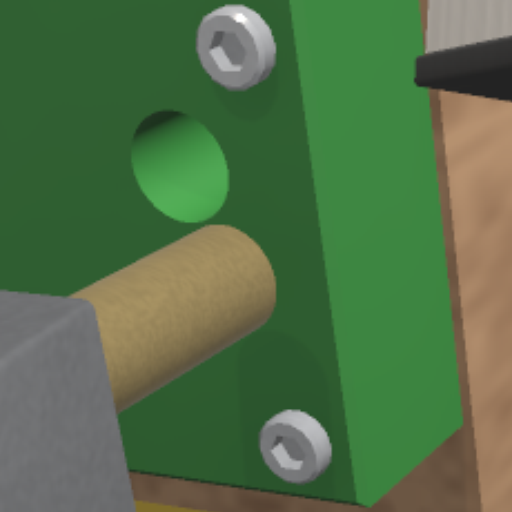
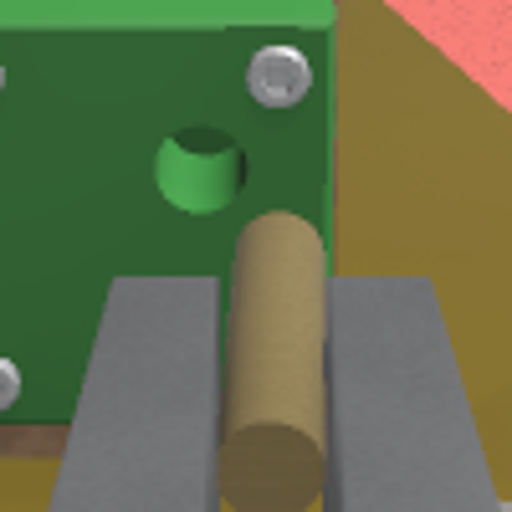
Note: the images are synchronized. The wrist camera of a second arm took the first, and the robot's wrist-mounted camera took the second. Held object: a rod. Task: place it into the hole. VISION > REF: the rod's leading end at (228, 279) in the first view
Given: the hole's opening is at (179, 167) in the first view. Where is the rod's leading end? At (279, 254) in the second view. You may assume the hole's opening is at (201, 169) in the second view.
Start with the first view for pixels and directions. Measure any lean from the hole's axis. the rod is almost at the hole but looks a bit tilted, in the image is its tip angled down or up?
its tip is angled down.

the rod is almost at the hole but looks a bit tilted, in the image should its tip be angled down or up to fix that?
its tip should be angled up.

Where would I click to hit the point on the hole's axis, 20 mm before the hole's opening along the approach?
(16, 251)

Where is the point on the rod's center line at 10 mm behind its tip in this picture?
(148, 324)

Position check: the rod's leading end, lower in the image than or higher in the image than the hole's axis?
lower

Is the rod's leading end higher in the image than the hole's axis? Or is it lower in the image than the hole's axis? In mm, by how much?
9.2 mm lower

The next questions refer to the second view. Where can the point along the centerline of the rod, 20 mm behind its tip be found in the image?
(275, 338)

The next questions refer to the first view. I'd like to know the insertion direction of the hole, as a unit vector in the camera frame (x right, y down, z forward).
[0.42, -0.43, 0.80]

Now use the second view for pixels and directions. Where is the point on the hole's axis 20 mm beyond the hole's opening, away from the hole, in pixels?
(195, 247)

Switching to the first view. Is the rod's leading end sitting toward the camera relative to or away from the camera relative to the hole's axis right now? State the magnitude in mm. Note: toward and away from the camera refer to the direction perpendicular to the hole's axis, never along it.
3.9 mm toward

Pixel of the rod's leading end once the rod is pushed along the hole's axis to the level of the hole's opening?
(273, 251)

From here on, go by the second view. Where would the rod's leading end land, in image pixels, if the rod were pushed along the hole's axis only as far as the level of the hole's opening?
(279, 229)

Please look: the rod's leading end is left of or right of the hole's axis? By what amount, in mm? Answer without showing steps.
7.8 mm right

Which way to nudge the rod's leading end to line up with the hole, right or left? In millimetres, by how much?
7.8 mm left
